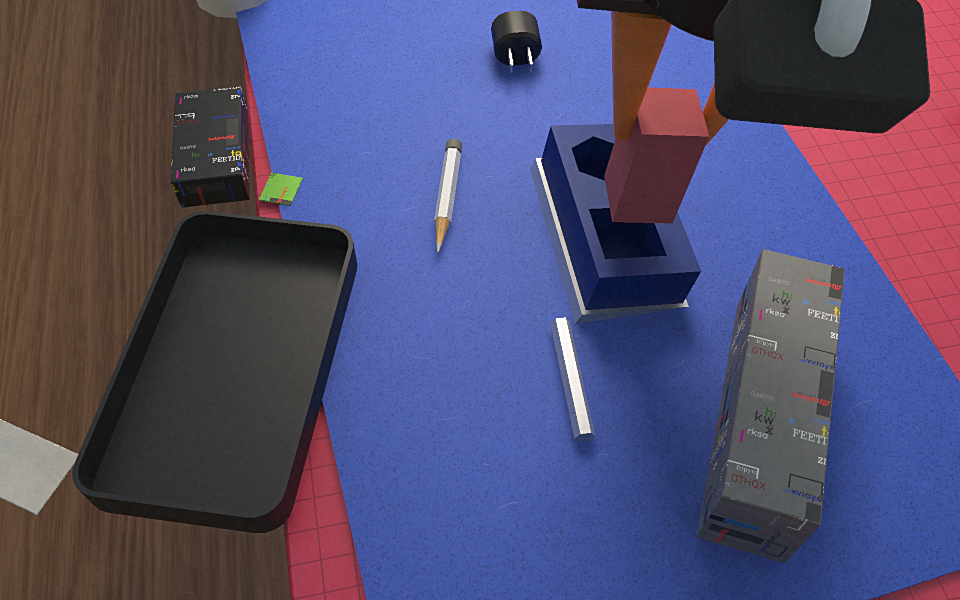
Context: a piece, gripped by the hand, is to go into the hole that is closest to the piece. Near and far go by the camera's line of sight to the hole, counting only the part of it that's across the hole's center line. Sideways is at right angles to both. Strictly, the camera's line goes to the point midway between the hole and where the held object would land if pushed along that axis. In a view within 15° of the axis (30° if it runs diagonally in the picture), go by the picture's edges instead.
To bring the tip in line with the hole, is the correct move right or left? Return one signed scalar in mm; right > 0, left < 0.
+1.7

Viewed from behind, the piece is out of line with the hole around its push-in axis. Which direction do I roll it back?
Counterclockwise

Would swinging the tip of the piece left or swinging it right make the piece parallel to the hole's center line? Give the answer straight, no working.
left

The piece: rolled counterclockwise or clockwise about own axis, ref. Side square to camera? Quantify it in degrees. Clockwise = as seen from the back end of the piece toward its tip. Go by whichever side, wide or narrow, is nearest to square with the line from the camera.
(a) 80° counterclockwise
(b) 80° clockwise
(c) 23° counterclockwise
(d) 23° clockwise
c

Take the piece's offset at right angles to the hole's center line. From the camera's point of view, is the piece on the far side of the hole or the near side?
The far side

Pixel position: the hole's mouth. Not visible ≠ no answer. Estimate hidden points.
(627, 232)

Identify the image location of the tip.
(637, 199)

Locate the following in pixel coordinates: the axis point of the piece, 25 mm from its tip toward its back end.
(650, 165)

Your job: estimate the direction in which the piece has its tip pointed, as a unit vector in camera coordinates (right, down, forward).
[-0.09, 0.57, 0.81]

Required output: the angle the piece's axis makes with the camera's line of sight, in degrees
44°

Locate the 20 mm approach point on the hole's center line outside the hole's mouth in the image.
(638, 207)

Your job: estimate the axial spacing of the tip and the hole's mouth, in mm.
21.1 mm

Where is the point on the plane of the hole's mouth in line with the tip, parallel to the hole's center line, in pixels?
(626, 225)

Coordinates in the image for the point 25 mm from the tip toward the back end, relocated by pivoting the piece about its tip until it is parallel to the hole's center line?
(652, 165)

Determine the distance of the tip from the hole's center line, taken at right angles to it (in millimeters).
4.5 mm
